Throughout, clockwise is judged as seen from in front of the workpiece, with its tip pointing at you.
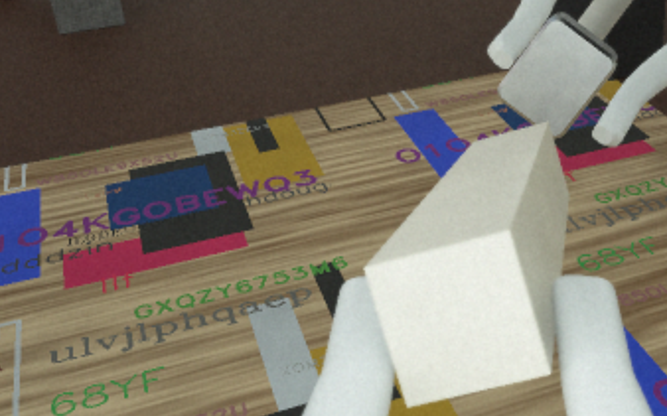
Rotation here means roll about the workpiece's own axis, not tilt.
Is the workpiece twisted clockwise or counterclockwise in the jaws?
clockwise
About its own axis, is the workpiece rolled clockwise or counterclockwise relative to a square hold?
clockwise
